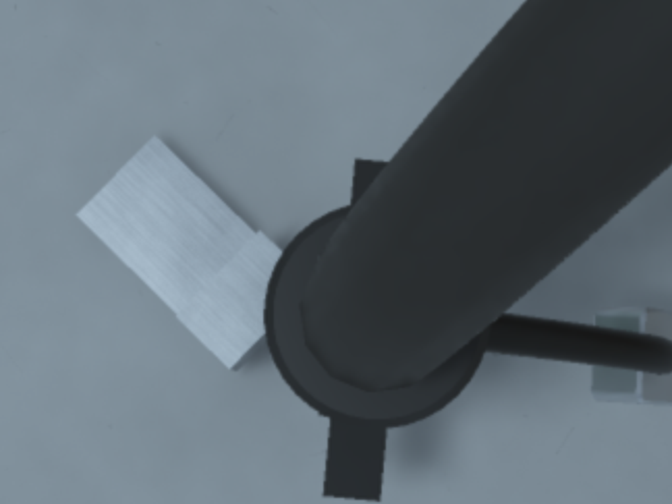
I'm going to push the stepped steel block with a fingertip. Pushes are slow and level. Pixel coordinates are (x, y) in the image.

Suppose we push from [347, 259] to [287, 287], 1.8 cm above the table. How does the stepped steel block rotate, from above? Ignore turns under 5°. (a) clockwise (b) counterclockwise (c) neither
a
